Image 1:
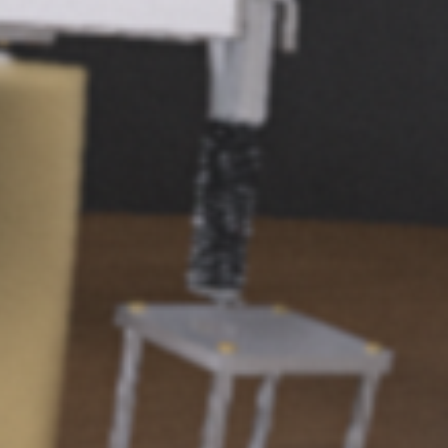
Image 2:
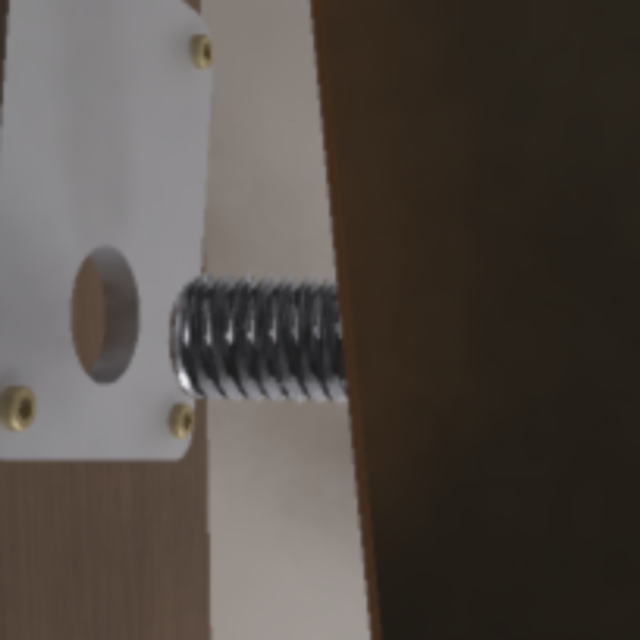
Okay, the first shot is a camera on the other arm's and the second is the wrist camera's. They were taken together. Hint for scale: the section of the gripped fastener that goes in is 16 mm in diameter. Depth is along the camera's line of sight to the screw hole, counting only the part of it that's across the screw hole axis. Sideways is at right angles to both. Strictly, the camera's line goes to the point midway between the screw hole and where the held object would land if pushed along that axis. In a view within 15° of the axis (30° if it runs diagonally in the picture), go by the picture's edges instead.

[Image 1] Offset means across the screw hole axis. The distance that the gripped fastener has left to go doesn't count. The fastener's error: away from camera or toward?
Toward the camera.

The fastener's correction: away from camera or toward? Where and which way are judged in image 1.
Away from the camera.

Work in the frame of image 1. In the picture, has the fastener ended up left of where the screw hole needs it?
Yes

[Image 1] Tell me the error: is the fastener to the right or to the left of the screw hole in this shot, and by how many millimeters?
To the left, 1.6 millimeters
